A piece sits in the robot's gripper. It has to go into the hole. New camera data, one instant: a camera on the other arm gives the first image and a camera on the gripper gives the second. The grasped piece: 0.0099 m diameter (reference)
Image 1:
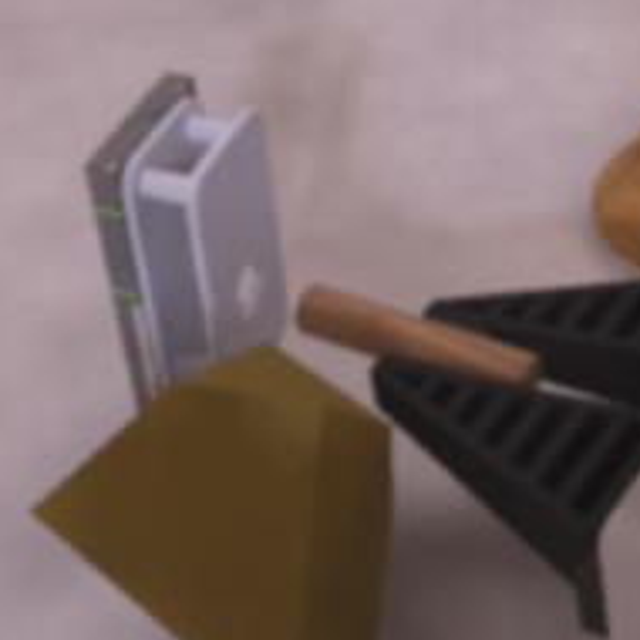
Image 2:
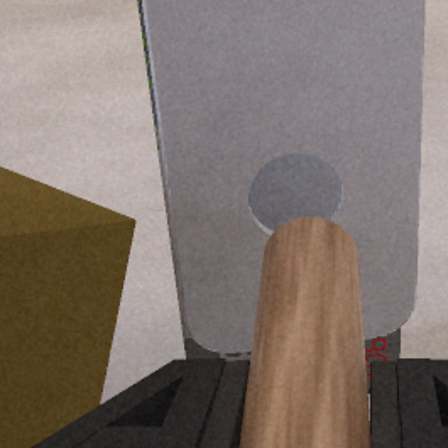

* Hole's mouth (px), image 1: (249, 289)
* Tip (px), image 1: (307, 307)
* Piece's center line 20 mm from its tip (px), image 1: (399, 338)
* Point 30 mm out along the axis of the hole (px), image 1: (397, 319)
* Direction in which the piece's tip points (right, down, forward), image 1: [-0.88, -0.30, 0.37]
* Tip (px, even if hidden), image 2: (311, 257)
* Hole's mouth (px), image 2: (296, 198)
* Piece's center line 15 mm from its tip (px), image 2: (308, 335)
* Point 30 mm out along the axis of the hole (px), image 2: (338, 335)
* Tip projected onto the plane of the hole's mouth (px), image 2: (297, 211)
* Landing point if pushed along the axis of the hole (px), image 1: (250, 296)
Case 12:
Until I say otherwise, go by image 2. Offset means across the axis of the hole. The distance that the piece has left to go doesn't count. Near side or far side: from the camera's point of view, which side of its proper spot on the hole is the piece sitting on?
Far side
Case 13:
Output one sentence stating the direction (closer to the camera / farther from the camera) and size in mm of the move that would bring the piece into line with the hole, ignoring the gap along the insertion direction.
Move it 2 mm closer to the camera.
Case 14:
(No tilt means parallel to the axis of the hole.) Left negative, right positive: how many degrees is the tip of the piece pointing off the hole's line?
8°
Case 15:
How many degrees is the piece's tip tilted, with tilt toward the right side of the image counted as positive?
8°
